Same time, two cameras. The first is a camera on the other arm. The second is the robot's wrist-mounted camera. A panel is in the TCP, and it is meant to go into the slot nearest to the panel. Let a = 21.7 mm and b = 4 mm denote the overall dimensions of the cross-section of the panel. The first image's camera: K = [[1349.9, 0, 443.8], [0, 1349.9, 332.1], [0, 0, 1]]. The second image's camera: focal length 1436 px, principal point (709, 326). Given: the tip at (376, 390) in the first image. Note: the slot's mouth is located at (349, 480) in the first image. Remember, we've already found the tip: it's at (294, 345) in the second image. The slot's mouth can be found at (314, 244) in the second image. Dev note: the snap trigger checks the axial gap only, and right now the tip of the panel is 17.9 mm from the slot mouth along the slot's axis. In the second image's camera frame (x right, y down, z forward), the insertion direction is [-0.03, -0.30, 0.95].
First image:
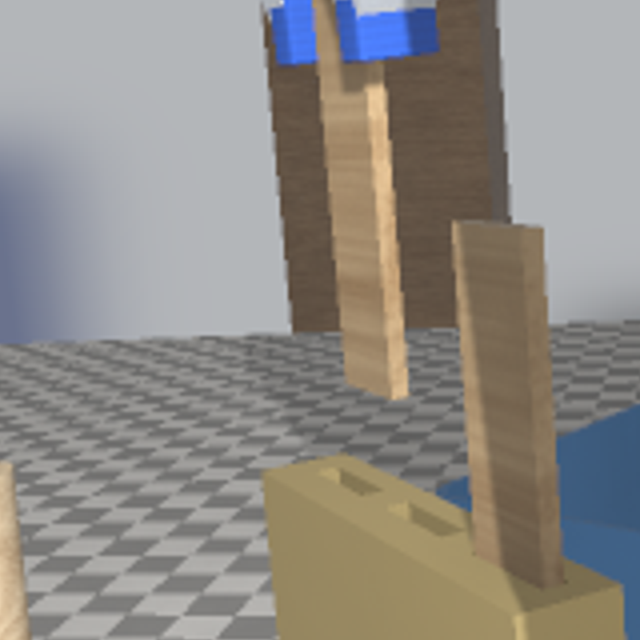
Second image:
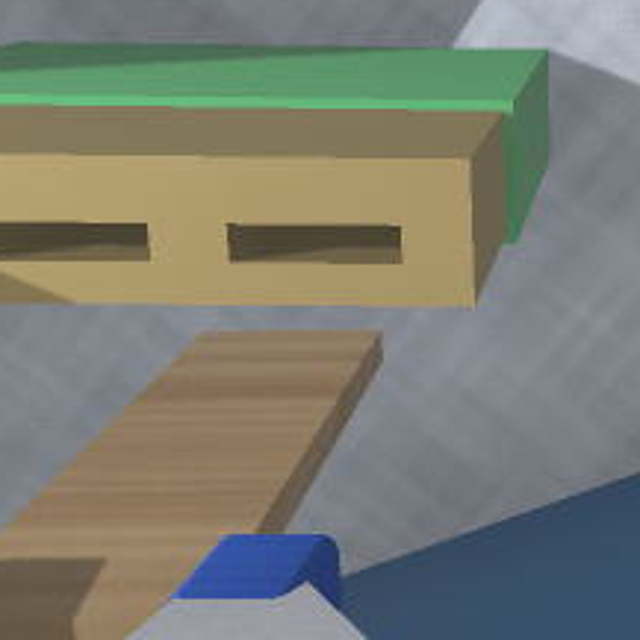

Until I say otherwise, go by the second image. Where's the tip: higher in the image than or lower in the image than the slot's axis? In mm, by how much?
Lower, 8.5 mm
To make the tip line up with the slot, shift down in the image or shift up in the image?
Up
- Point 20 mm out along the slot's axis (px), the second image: (276, 284)
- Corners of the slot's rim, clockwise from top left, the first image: (316, 471), (338, 466), (385, 490), (361, 495)
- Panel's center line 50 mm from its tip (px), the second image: (159, 516)
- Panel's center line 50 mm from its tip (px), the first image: (356, 154)
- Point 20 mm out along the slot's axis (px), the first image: (341, 388)
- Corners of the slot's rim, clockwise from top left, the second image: (226, 223), (400, 225), (402, 264), (229, 262)
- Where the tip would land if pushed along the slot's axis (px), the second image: (326, 304)
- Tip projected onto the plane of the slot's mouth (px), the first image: (383, 471)
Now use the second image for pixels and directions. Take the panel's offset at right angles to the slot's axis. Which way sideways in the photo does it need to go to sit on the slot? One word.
left
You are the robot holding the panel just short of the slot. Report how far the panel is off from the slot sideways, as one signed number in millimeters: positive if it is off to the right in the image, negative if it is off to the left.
+0.9 mm
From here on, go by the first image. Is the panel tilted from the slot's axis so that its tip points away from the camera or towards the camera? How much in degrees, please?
0 degrees
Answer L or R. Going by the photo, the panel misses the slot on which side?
R
